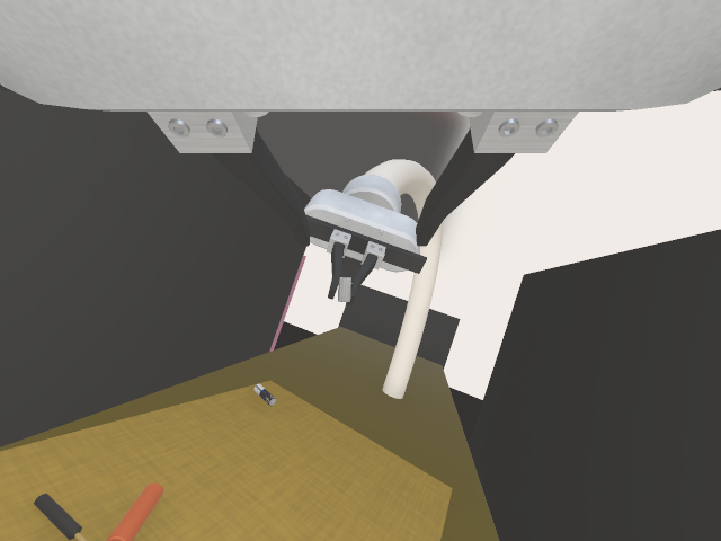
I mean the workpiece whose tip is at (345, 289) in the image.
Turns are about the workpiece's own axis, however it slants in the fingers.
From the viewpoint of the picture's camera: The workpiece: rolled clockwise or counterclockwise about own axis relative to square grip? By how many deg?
counterclockwise, 16 degrees

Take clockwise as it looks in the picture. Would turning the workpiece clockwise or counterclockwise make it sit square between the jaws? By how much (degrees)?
clockwise, 16 degrees

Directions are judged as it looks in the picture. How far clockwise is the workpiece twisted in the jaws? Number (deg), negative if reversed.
-16
